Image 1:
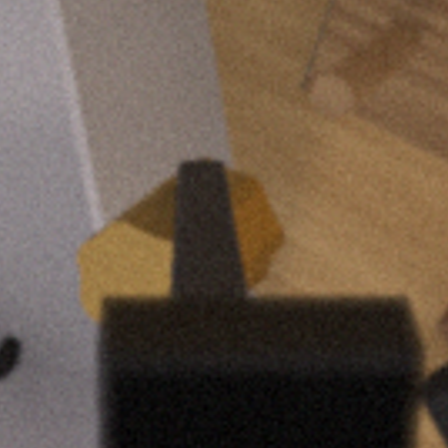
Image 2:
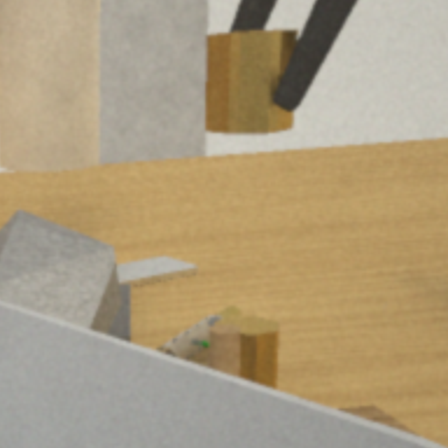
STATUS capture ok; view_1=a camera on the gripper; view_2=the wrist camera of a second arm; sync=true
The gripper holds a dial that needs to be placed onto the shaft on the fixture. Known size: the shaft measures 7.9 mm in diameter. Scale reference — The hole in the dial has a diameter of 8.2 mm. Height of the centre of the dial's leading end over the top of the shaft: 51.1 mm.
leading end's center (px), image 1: (220, 222)
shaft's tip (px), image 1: (331, 97)
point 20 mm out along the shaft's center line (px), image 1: (283, 135)
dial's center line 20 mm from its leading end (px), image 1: (150, 283)
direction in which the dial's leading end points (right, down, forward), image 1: [0.49, -0.39, 0.78]
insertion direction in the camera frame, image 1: [0.49, -0.37, 0.79]
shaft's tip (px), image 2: (224, 328)
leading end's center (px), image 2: (247, 129)
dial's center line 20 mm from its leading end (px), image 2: (251, 44)
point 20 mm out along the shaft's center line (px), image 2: (226, 254)
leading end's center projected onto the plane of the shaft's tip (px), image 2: (242, 326)
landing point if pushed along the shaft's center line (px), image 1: (355, 108)

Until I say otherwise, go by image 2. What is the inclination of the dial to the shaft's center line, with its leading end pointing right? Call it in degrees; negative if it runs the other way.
-1

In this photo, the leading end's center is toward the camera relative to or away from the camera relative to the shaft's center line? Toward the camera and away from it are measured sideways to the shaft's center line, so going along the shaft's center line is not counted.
away
